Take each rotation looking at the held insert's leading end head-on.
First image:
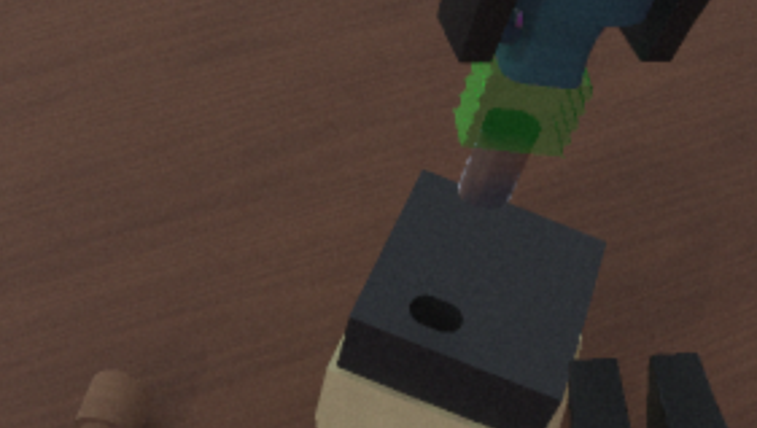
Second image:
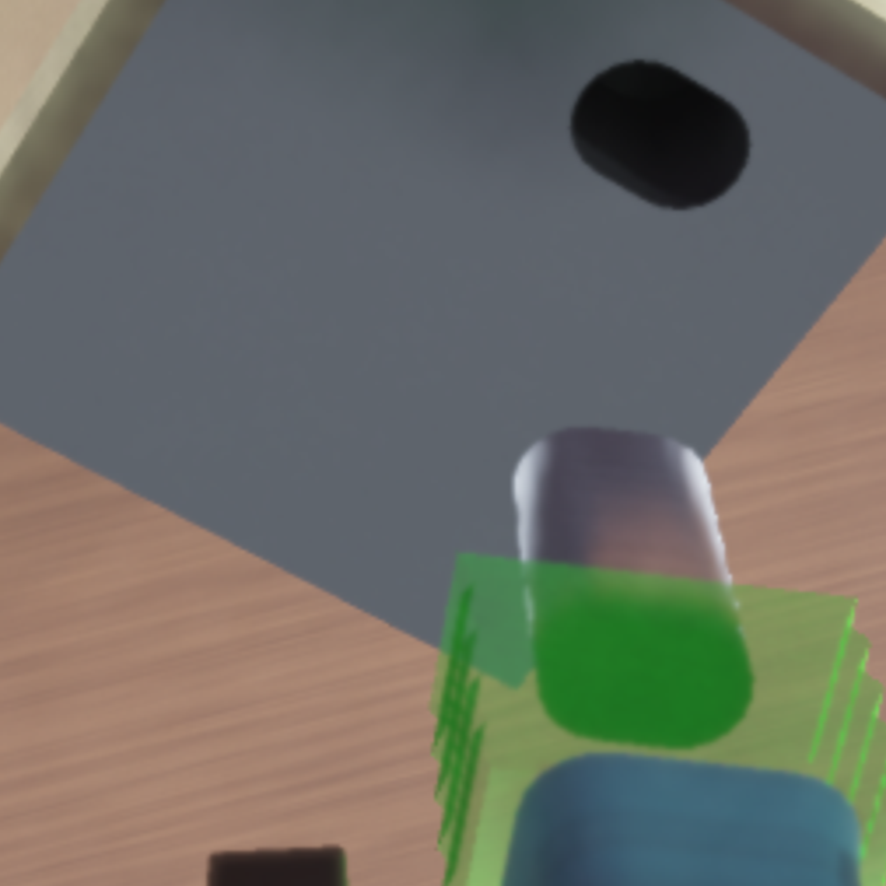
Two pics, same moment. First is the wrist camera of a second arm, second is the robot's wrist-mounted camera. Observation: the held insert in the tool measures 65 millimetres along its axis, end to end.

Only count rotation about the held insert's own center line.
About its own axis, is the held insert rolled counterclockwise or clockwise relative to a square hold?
counterclockwise
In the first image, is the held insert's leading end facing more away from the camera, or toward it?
away
